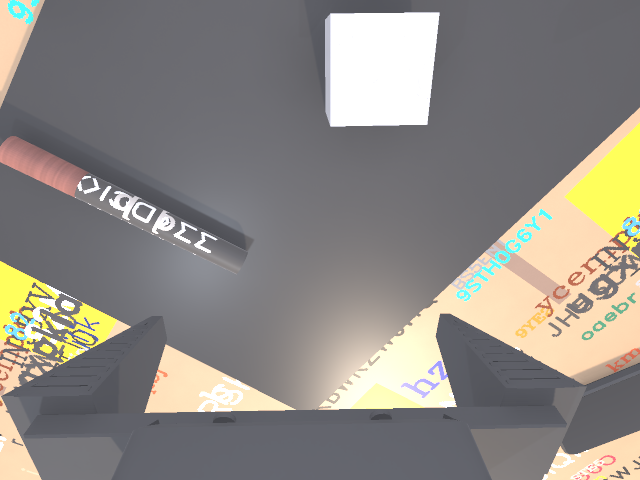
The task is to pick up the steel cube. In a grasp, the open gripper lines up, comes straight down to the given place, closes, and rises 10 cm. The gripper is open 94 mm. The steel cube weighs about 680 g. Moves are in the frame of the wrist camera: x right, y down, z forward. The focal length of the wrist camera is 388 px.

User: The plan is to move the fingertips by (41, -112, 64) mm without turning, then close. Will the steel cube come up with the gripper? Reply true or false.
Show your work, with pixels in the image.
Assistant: Open fingertips: (297, 76) and (480, 79)
Their height above the table: 12 mm
Way in: clear.
The fingers overlap it by 32 mm from their tips.
Width at the pads: 44 mm
Once gripped, the pads press on it head-on.
Weight: about 680 g
Center of mass: (373, 69), 4 mm horizontally from the middle of where it's gripped
The pads can hold that.
Answer: true
